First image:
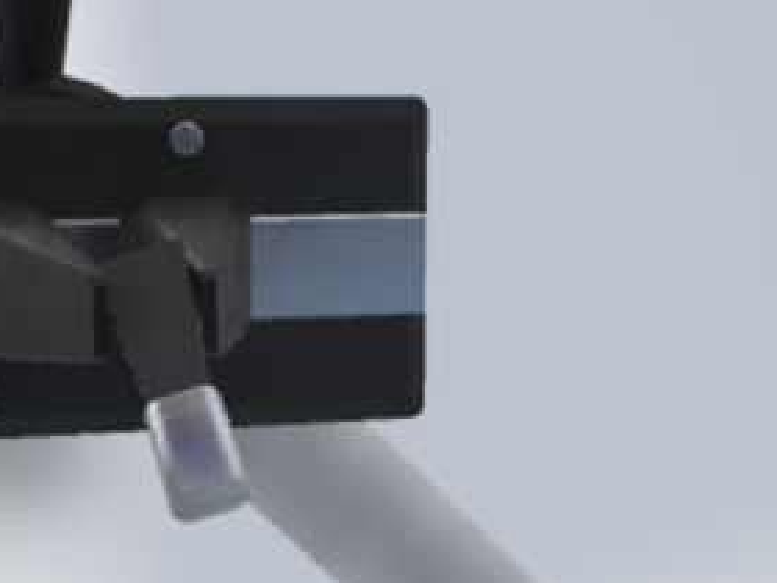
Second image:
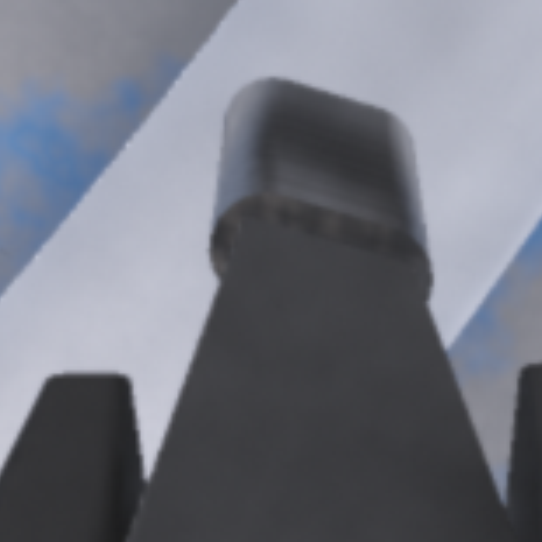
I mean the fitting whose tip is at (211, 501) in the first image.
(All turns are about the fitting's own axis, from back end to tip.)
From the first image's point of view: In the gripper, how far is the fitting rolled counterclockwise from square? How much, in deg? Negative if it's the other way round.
18.5
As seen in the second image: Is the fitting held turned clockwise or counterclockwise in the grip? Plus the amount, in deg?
clockwise, 18.5 deg
